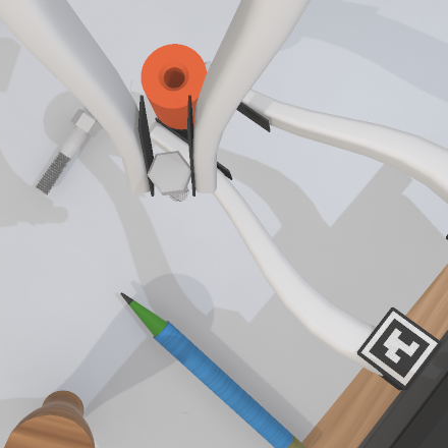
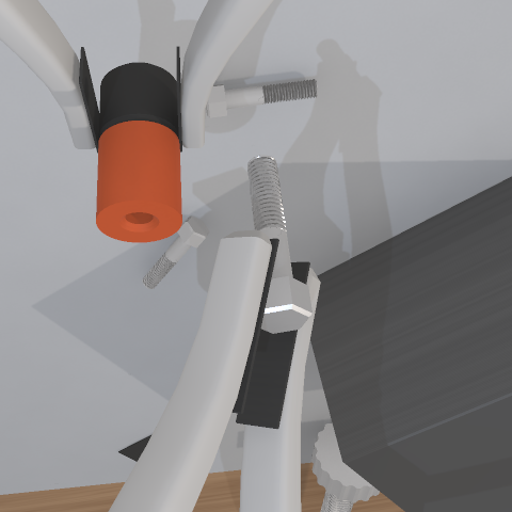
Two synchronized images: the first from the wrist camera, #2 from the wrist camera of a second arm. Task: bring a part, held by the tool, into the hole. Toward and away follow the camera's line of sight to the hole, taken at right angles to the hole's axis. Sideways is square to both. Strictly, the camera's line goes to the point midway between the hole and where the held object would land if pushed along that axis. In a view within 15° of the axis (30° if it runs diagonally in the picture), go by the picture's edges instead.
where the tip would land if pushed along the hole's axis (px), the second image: [261, 162]
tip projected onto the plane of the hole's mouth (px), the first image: [178, 192]
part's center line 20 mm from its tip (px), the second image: [272, 249]
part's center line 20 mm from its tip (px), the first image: [173, 180]
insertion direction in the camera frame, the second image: [-0.04, -0.87, 0.49]
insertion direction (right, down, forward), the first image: [0.08, 0.08, 0.99]
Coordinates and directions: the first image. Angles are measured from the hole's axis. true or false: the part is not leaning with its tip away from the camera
false
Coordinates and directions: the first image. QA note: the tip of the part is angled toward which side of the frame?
Left
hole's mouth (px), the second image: [139, 222]
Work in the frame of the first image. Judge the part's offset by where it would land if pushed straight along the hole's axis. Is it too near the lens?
Yes
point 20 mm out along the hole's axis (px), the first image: [163, 48]
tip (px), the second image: [261, 163]
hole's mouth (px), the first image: [173, 76]
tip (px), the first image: [178, 191]
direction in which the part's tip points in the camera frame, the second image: [-0.05, -0.83, 0.56]
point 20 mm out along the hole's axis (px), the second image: [139, 304]
